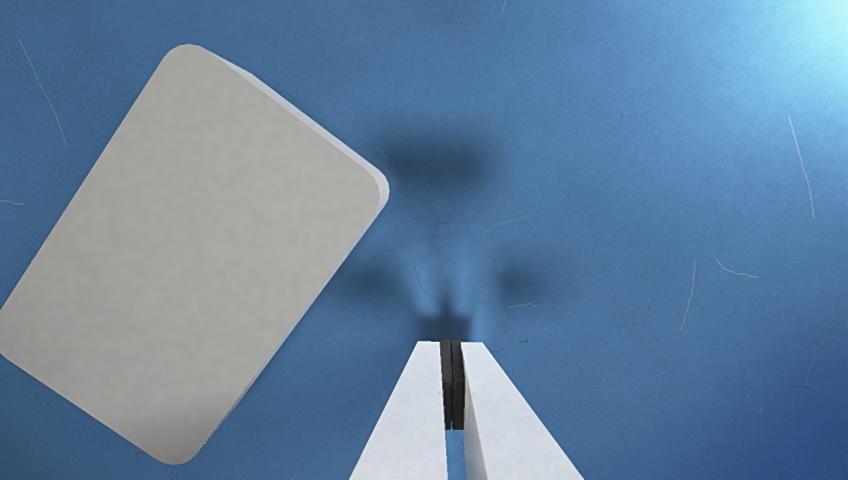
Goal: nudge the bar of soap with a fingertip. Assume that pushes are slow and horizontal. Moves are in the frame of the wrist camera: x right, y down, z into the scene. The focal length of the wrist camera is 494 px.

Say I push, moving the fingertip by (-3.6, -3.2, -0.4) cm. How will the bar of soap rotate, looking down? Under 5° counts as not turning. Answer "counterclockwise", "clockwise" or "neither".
counterclockwise

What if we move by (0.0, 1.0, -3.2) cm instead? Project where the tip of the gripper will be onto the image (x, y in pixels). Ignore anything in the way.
(458, 461)

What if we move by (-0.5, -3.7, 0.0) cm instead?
(428, 210)

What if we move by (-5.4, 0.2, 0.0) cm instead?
(227, 368)
